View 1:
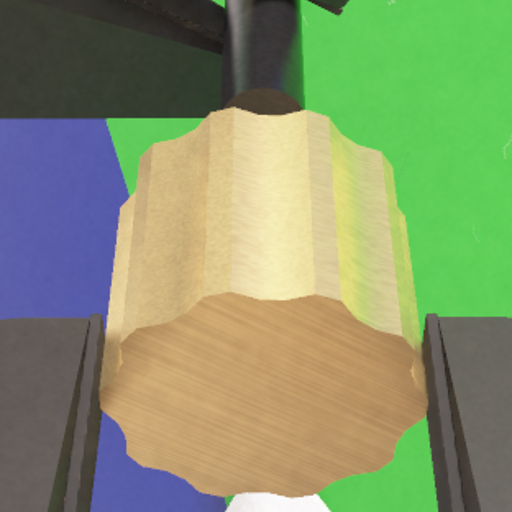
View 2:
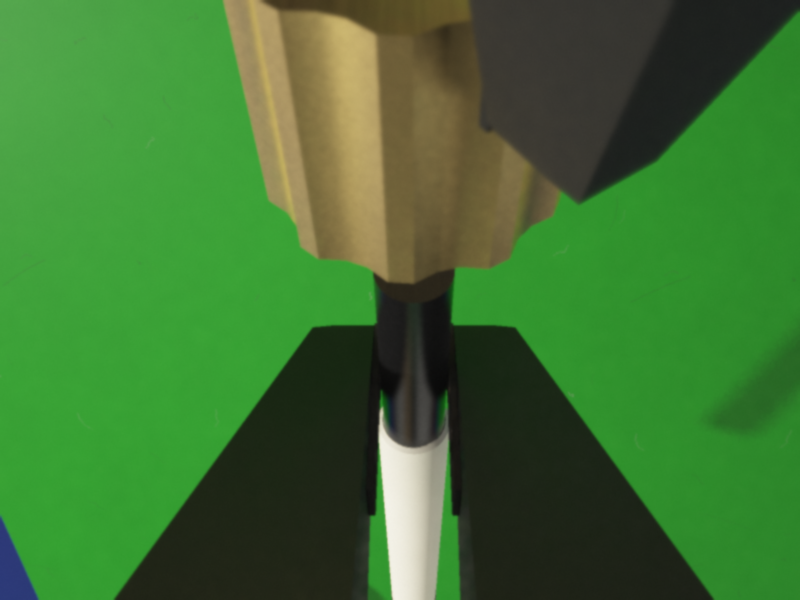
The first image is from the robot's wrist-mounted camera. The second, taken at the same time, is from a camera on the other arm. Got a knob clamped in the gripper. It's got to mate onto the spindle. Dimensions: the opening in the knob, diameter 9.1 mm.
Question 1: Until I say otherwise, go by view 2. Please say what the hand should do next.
It's lined up and straight, so push it straight on.
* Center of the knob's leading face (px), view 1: x=262, y=220
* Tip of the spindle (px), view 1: x=262, y=123
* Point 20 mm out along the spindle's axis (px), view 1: x=262, y=259
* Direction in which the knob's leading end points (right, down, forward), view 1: [-0.01, -0.71, 0.70]
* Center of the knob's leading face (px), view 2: x=414, y=167
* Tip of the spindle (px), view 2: x=413, y=269
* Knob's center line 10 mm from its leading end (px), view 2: x=413, y=73
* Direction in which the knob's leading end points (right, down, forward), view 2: [0.00, 0.59, 0.81]
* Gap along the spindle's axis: 14.7 mm
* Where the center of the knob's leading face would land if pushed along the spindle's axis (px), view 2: x=414, y=269
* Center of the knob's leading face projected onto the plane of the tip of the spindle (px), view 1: x=262, y=123
